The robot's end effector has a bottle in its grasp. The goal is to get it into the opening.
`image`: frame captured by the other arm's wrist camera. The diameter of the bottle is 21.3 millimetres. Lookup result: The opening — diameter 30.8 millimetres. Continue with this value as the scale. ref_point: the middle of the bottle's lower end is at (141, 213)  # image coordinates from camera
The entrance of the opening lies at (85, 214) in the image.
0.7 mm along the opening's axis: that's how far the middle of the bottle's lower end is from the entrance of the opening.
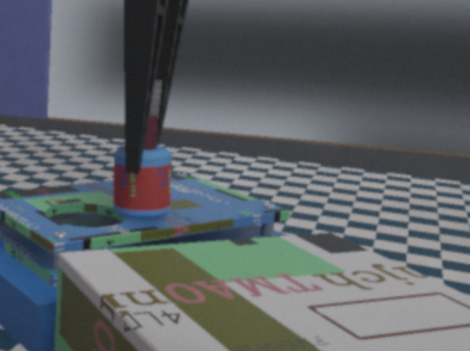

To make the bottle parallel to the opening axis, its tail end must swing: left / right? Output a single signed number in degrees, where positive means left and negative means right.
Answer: -3
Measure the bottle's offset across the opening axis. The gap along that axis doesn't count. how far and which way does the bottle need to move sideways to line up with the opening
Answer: 21.1 mm left
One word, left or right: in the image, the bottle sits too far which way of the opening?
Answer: right
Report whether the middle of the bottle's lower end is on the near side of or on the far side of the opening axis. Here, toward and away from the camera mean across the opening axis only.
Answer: Far side
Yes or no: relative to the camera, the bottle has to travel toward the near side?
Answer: Yes
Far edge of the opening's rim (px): (87, 203)
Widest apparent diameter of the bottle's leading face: 46 px
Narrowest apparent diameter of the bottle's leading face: 12 px
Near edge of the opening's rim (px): (83, 226)
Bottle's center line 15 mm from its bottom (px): (142, 174)
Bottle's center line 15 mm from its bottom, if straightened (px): (144, 175)
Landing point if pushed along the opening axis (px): (141, 214)
